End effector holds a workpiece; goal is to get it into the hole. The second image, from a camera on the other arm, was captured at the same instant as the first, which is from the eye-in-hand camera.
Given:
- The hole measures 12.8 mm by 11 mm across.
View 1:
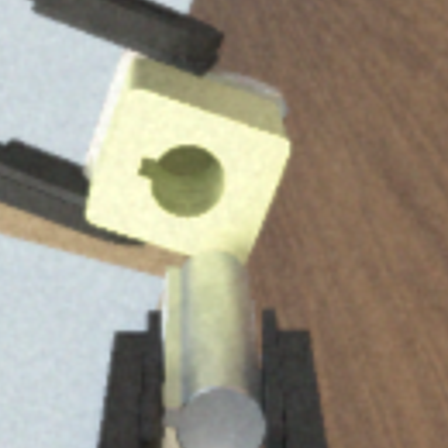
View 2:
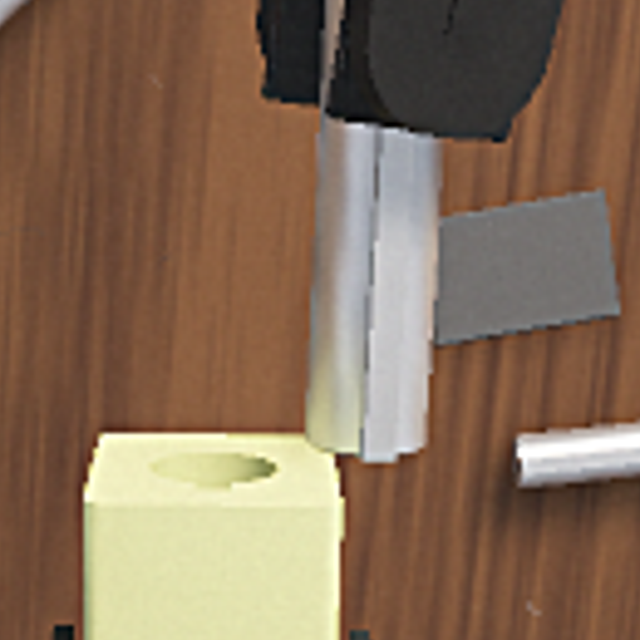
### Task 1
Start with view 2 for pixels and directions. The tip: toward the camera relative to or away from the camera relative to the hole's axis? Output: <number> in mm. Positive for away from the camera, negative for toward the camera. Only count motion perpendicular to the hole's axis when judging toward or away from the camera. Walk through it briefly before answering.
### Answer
View 2: tip at [364, 442], hole at [213, 467]
View 1: tip at [213, 284], hole at [187, 181]
Let g be the gap along the axis, d the offset away from view 2's camera, and s the offset to the right in view 2
s ≈ 13.2 mm
In view 2 it looks 2.4 mm out along the axis: 0.97 g + 0.25 d - 0.01 s = 2.4
In view 1 it looks 2.7 mm across the axis (right is positive): 0.9 d - 0.43 s = 2.7
Solving: g = 0.2 mm, d = 9.3 mm
Answer: +9.3
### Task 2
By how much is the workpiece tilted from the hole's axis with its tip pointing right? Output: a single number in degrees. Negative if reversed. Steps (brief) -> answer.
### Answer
Tip at [364, 442]
20 mm back along its center line: [376, 220]
If it were straight, that would be at [372, 220]
The difference has a component of 4.0 px right
At about 11.53 px/mm, that's 4.0 / 11.53 = 0.3 mm
Its back end leans asin(0.3 / 20) = 1° that way, so its tip points left
Answer: -1
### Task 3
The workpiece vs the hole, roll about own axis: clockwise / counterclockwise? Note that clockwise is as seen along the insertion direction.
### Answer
counterclockwise
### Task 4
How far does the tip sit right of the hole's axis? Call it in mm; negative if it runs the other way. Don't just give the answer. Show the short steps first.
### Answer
Tip at [364, 442], hole at [213, 467]
Gap along the axis ≈ 0.3 mm
Pushed straight in, it lands at [364, 445]
Its miss has a component of 149.6 px right
Scale that way ≈ 11.37 px/mm
Offset = 149.6 / 11.37 = 13.2 mm
Answer: +13.2
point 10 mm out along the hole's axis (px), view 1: [189, 202]
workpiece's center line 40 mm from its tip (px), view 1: [220, 405]
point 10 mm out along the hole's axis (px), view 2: [215, 353]
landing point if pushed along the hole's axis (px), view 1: [213, 283]
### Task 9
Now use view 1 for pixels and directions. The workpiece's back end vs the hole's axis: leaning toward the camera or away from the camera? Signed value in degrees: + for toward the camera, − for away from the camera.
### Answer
-1
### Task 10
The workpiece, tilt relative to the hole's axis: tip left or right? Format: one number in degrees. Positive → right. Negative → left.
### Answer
+1
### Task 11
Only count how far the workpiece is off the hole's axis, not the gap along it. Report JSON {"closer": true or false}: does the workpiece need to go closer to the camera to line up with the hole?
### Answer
{"closer": true}
